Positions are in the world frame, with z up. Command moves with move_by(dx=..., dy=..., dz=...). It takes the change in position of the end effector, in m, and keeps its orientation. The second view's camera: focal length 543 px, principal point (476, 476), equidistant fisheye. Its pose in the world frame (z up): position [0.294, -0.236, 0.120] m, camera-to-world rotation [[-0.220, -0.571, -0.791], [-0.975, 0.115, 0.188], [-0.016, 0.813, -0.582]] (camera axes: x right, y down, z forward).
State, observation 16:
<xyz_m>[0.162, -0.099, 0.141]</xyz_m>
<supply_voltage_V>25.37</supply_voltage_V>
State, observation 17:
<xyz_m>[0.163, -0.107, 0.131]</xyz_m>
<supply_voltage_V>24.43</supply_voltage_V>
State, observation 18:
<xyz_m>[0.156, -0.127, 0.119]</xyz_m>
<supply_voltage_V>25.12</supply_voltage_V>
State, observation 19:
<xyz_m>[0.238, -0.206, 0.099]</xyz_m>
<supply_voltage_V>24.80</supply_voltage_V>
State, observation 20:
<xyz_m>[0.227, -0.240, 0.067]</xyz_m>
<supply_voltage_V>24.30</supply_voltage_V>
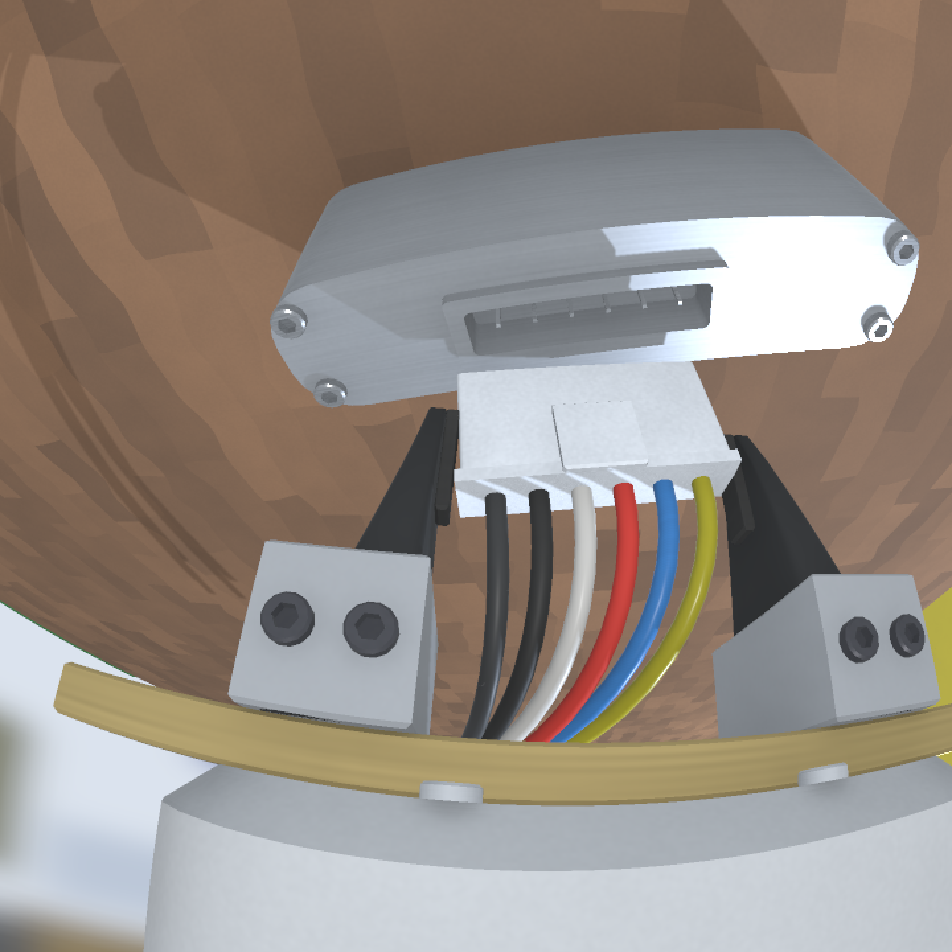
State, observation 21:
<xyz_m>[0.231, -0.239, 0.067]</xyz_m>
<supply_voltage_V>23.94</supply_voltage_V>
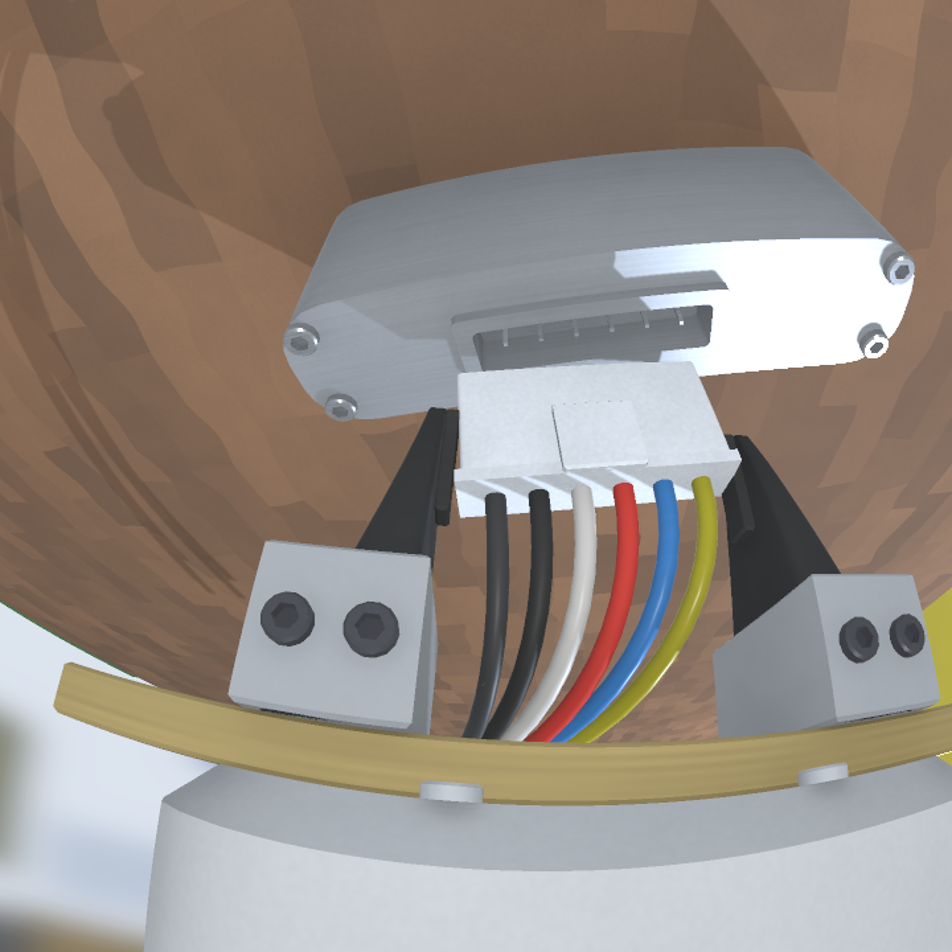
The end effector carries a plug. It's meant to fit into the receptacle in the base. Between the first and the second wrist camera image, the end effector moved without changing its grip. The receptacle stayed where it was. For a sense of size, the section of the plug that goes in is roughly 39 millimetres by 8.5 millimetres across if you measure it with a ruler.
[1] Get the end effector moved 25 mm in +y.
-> move_by(dx=0.000, dy=0.025, dz=0.000)
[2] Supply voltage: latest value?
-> 23.94 V
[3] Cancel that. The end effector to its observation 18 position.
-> move_by(dx=-0.075, dy=0.112, dz=0.052)
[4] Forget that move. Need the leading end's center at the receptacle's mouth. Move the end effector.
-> move_by(dx=0.005, dy=-0.004, dz=-0.005)
